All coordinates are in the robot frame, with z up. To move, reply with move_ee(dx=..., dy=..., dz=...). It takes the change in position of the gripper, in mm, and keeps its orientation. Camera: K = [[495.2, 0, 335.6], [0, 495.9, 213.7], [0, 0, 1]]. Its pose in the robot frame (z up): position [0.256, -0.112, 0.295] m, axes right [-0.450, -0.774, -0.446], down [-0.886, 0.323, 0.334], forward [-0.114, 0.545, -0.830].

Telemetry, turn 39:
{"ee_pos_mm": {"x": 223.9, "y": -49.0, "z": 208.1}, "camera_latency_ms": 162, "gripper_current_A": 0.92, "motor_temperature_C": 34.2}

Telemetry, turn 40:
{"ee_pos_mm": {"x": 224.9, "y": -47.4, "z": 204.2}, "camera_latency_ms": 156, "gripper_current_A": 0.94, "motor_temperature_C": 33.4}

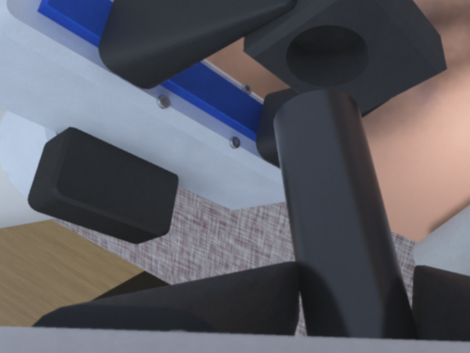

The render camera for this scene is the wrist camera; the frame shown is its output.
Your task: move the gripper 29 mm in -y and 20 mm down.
move_ee(dx=0.0, dy=-29.0, dz=-20.0)

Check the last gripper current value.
0.94 A

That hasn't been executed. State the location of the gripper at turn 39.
{"x": 223.9, "y": -49.0, "z": 208.1}
